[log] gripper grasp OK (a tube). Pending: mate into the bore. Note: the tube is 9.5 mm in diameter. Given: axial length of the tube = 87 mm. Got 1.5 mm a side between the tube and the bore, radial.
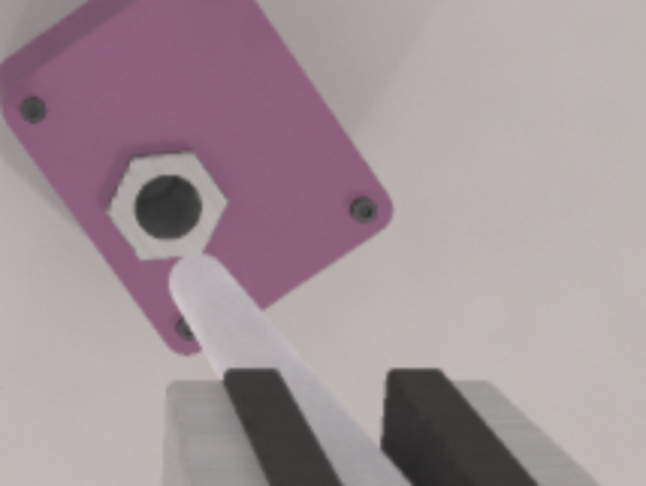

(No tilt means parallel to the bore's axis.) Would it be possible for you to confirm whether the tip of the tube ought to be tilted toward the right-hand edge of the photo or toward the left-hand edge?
It ought to be tilted toward the left-hand edge.

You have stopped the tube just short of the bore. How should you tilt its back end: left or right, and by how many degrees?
Right, 3°

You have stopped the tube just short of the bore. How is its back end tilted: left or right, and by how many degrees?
Left, 3°

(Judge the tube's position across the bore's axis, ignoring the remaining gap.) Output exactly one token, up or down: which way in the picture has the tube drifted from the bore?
down

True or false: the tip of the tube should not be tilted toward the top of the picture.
False
